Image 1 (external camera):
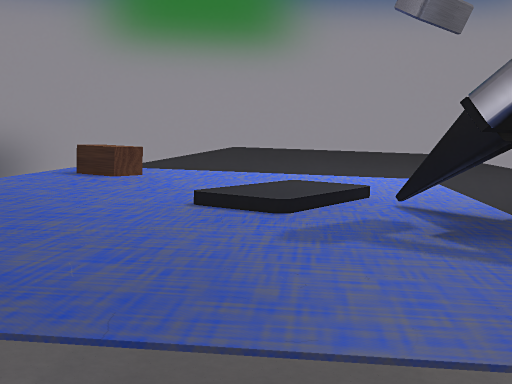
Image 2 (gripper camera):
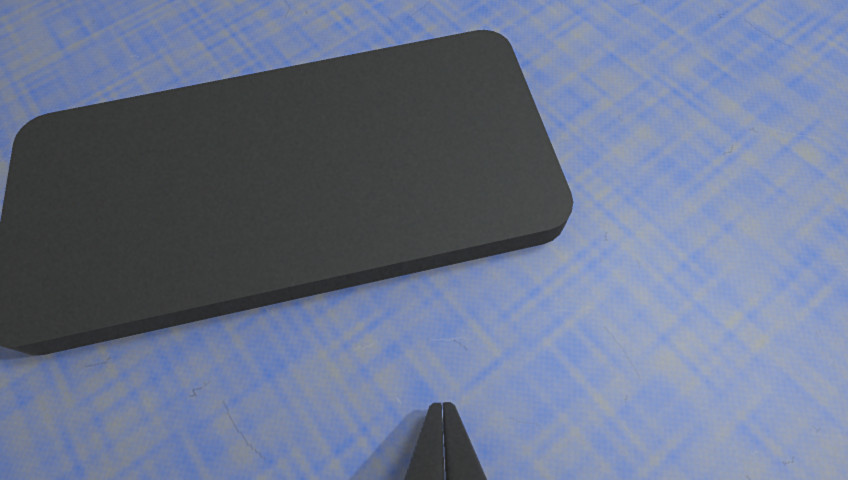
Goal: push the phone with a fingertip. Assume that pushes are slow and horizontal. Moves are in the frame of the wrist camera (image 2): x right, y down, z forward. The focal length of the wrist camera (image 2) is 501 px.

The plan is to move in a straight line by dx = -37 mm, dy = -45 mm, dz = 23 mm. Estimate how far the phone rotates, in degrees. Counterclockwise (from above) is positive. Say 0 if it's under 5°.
0

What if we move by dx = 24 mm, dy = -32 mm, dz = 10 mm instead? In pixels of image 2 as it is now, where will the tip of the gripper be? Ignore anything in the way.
[532, 274]
